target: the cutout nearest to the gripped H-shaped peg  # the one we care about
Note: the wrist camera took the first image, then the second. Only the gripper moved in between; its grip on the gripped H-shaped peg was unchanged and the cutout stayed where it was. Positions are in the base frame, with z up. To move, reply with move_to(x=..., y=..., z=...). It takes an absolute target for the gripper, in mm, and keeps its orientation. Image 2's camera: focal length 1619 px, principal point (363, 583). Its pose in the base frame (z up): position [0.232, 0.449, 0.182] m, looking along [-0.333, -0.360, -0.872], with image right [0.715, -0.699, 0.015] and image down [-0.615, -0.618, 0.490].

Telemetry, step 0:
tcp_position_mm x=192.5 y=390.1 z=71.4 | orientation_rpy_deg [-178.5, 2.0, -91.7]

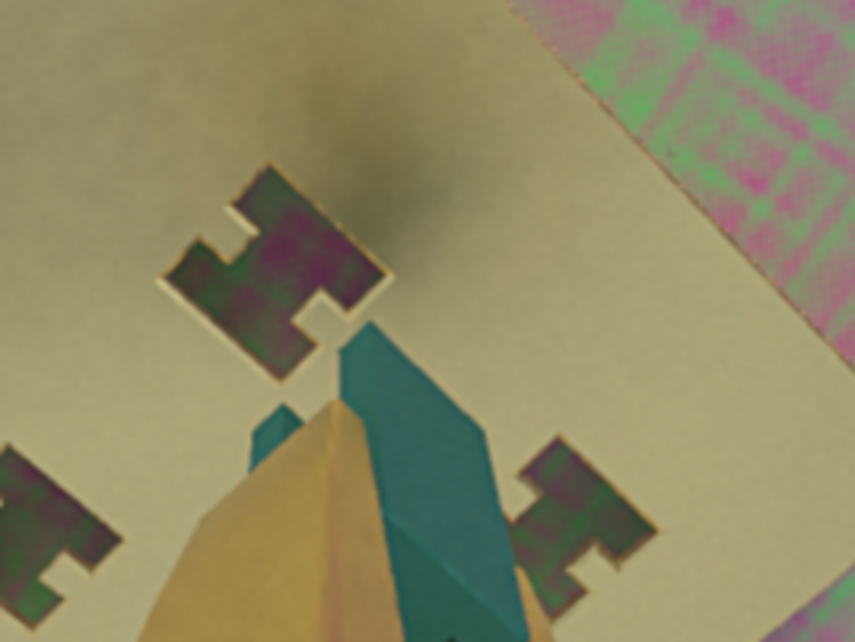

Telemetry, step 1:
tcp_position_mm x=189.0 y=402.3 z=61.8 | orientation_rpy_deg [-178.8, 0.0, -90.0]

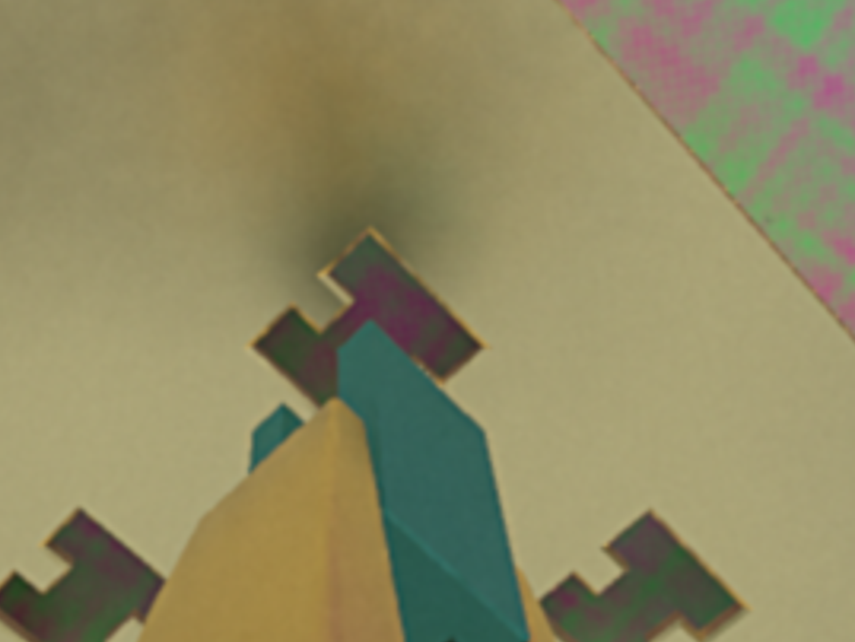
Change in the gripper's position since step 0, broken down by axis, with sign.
x=-3.5 y=12.2 z=-9.6

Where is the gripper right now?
x=189.0 y=402.3 z=61.8

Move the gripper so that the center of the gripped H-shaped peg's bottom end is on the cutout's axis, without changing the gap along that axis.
move_to(x=188.9, y=401.7, z=61.8)
